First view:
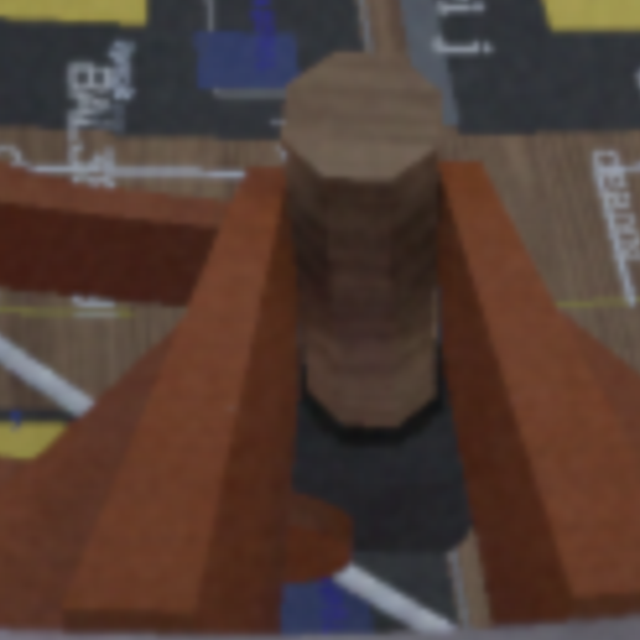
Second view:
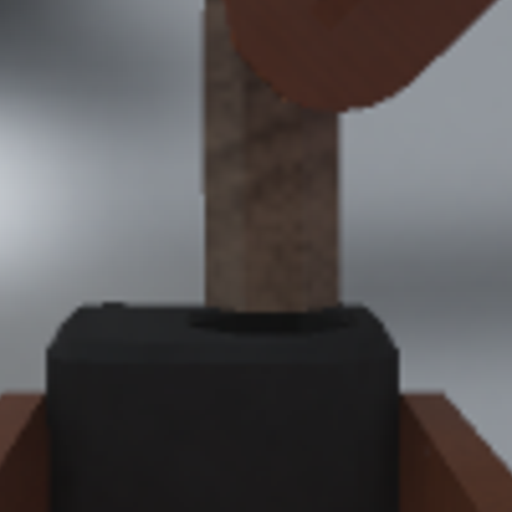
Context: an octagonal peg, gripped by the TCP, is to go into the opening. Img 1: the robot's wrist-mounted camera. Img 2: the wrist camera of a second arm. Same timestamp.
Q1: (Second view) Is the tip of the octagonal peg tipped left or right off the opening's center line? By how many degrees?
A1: 0 degrees
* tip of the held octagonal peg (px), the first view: (372, 371)
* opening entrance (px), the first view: (372, 379)
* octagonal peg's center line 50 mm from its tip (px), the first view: (362, 137)
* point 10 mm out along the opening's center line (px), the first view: (371, 341)
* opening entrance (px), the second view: (271, 319)
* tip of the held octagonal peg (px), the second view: (271, 301)
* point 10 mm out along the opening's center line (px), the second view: (271, 230)
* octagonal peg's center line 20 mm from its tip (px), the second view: (270, 120)
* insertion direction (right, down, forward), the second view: [0.00, 1.00, -0.08]
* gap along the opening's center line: 2.1 mm
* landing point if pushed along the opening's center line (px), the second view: (271, 319)
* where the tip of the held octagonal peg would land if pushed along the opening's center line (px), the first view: (372, 379)

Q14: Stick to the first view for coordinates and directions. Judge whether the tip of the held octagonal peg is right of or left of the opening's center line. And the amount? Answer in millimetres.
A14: 0.0 mm
